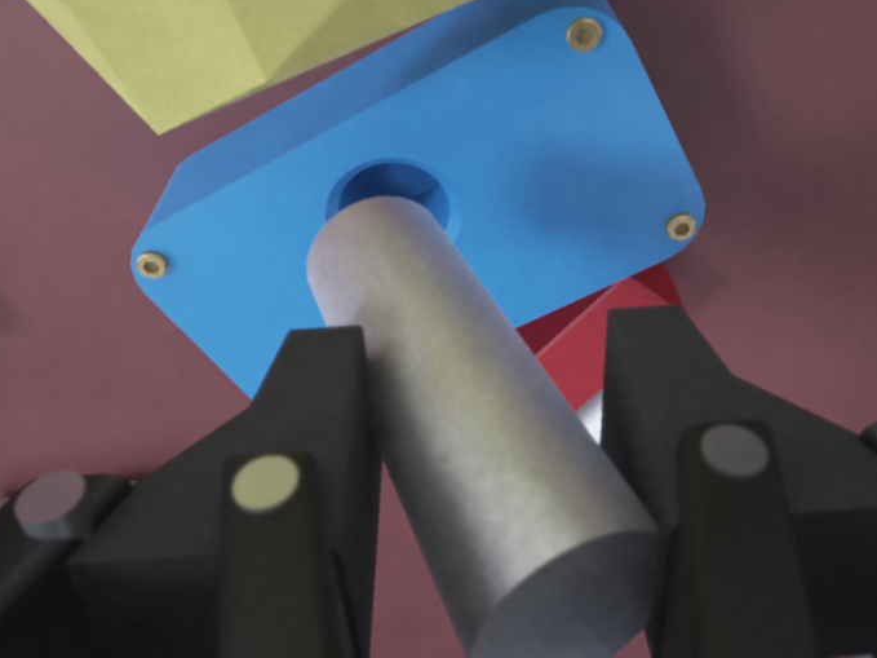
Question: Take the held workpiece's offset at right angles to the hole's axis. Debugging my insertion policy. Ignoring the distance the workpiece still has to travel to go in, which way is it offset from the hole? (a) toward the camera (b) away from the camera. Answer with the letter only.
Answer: a
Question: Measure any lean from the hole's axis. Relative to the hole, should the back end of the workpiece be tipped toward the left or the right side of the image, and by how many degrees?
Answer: Toward the left side, 20.1 degrees
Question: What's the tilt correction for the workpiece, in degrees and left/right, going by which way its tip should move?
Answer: 20.1° right
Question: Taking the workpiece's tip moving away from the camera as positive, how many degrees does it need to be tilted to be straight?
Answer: -3.2°
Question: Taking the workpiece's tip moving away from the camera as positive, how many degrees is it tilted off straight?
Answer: 3.2°
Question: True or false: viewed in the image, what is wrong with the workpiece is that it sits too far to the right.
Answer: False
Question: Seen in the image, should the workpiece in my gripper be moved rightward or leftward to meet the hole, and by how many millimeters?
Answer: Rightward, 2.0 mm
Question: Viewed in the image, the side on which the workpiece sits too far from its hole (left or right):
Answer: Left
